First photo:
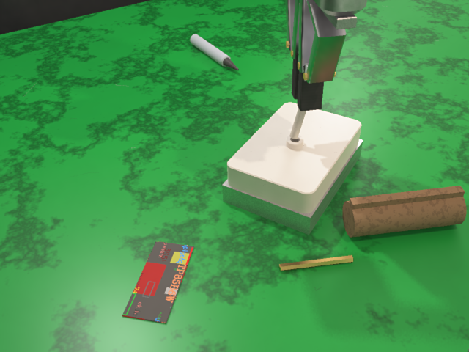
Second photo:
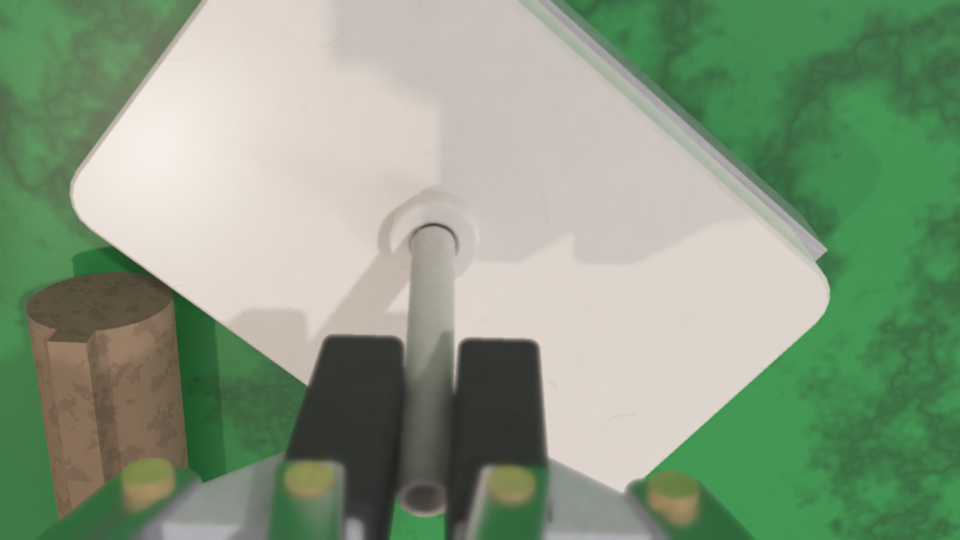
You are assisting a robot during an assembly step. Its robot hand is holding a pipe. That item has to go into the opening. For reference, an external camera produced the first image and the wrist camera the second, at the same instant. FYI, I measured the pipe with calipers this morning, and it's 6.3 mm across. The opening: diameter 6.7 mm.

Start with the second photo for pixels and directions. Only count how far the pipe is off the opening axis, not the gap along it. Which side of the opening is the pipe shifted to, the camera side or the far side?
The camera side, 1 mm.

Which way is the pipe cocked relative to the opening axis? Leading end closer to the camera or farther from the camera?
closer

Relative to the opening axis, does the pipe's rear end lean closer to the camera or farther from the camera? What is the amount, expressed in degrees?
13° farther

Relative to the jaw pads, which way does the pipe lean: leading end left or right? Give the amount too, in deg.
2° left

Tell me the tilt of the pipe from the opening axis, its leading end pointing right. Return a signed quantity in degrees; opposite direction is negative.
-4

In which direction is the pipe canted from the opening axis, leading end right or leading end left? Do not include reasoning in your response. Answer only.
left
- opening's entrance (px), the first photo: (295, 139)
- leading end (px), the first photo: (293, 136)
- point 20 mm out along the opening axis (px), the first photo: (296, 116)
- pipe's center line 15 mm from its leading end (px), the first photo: (299, 119)
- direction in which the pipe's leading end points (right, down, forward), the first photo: [-0.20, 0.80, 0.56]
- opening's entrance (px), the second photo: (433, 245)
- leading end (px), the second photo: (433, 244)
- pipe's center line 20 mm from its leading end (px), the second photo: (430, 332)
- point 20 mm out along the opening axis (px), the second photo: (425, 302)
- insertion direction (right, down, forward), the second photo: [0.02, -0.40, 0.92]
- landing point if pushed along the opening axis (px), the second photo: (434, 238)
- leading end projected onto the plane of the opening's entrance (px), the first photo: (293, 139)
